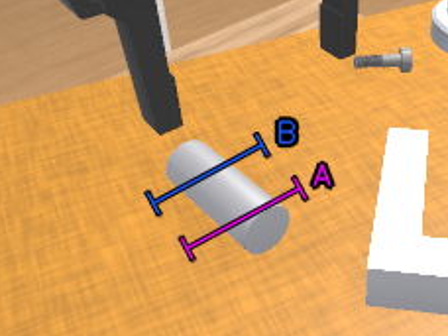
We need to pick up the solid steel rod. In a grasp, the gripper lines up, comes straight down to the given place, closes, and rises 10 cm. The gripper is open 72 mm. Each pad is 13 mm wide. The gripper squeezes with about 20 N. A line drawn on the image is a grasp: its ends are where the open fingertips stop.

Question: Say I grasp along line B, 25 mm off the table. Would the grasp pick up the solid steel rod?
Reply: No.
